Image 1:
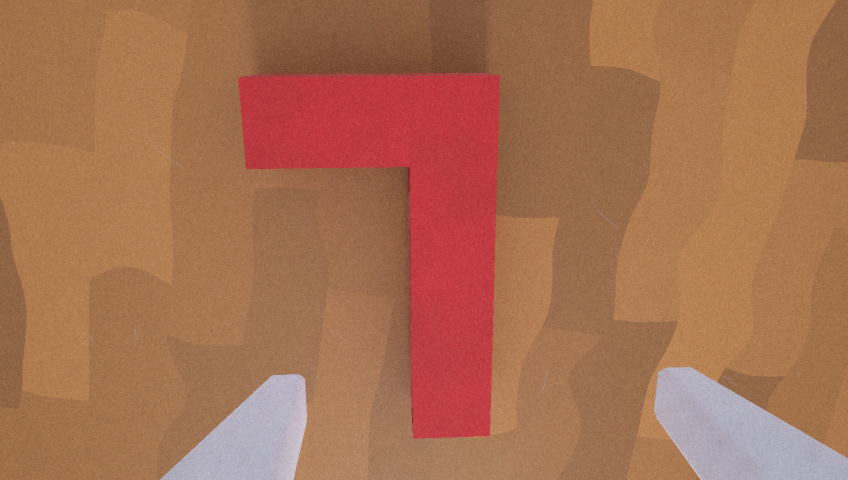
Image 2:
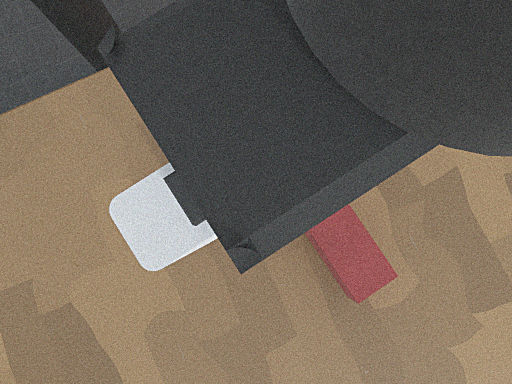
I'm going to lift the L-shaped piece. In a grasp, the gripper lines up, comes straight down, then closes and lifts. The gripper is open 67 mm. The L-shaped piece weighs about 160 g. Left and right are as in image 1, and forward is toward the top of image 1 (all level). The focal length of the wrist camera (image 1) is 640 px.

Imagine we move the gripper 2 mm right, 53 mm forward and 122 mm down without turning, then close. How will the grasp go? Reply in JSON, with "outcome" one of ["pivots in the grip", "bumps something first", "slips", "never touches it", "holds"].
{"outcome": "bumps something first"}
